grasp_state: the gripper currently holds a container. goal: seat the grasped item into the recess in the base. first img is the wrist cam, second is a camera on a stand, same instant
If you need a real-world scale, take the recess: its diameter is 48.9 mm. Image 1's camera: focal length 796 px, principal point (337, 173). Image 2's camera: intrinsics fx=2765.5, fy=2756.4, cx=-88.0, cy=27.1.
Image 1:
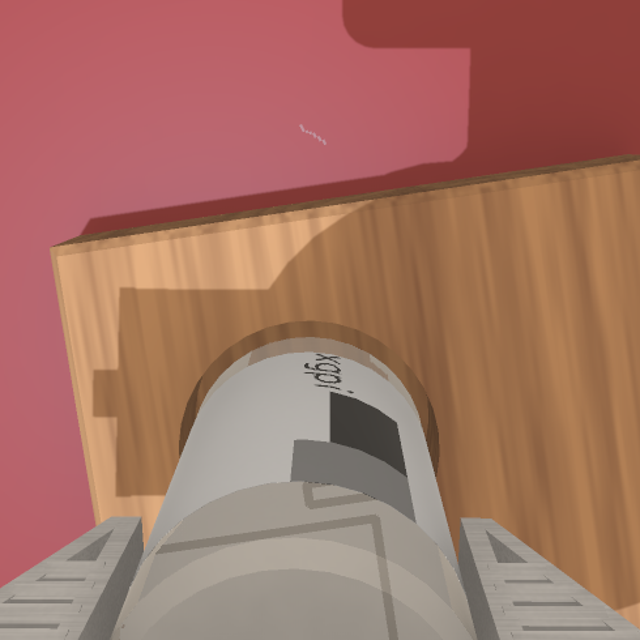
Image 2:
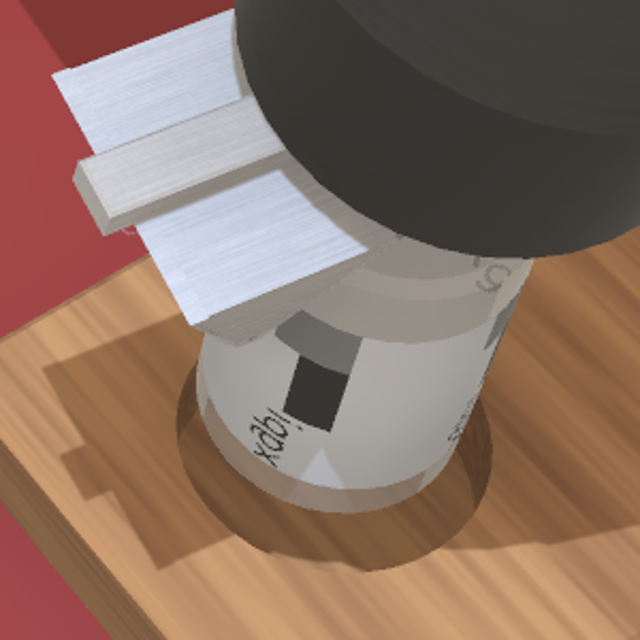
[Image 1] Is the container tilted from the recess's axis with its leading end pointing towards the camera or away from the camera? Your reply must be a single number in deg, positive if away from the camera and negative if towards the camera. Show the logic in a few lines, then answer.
Leading end at (308, 443)
30 mm back along its center line: (303, 540)
If it were straight, that would be at (301, 525)
The difference has a component of 14.9 px away from the camera
At about 6.82 px/mm, that's 14.9 / 6.82 = 2.2 mm
Its rear end leans asin(2.2 / 30) = 4° that way, so its leading end points towards the camera
Final answer: -4

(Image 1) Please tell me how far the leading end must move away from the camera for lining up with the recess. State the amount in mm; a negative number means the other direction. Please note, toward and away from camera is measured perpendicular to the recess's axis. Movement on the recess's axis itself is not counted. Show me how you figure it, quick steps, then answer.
Image 1: leading end at (308, 443), recess at (309, 449)
Image 2: leading end at (327, 399), recess at (333, 433)
Let g be the gap along the axis, d the offset away from image 1's camera, and s the offset to the right in image 1
s ≈ -0.2 mm
In image 1 it looks -1.0 mm out along the axis: 0.38 g + 0.93 d = -1.0
In image 2 it looks 4.9 mm out along the axis: 0.55 g - 0.67 d + 0.5 s = 4.9
Solving: g = 5.2 mm, d = -3.2 mm
Final answer: 3.2

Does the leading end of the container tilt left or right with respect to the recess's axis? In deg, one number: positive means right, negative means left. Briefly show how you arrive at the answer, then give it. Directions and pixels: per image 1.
Leading end at (308, 443)
30 mm back along its center line: (303, 540)
If it were straight, that would be at (301, 525)
The difference has a component of 3.3 px right
At about 6.99 px/mm, that's 3.3 / 6.99 = 0.5 mm
Its rear end leans asin(0.5 / 30) = 1° that way, so its leading end points left
Final answer: -1

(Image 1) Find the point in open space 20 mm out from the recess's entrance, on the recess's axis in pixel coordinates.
(304, 498)

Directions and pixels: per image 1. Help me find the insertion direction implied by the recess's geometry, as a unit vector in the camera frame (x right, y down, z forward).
[0.00, -0.05, 1.00]

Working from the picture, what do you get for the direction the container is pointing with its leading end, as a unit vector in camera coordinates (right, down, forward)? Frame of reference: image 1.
[-0.01, -0.12, 0.99]

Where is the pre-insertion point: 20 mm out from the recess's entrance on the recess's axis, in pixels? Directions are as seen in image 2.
(349, 361)

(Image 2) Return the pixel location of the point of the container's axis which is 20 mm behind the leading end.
(349, 332)

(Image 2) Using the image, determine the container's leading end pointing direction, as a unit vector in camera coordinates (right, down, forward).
[-0.05, 0.60, 0.80]

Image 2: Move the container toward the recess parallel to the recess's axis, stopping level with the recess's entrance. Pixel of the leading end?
(323, 417)

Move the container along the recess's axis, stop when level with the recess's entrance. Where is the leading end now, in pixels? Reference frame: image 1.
(309, 432)
